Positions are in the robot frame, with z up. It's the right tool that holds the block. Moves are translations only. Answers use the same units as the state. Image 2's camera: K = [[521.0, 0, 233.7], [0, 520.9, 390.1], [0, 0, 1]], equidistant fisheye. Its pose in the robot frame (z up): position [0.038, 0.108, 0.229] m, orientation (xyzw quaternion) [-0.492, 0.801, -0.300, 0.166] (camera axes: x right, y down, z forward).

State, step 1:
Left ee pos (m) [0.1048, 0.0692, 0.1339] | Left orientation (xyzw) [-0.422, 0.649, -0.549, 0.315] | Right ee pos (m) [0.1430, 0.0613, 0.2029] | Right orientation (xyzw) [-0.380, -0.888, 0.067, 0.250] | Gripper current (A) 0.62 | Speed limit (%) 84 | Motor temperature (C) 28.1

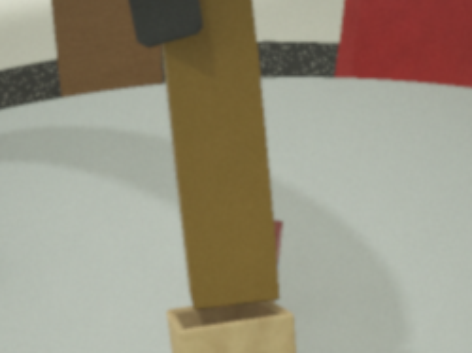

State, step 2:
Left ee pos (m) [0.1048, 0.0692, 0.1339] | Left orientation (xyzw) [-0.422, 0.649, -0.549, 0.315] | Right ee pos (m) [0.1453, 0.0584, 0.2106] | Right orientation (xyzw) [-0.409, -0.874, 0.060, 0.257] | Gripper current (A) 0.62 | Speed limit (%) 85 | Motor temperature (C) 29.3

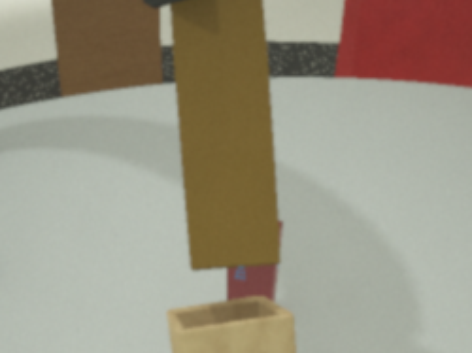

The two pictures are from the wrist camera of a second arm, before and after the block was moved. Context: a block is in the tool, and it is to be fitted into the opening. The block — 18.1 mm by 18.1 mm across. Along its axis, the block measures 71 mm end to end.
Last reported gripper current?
0.62 A
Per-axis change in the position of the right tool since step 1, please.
[0.0023, -0.0029, 0.0077]
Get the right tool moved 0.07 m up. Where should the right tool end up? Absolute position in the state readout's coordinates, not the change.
[0.1453, 0.0584, 0.2806]
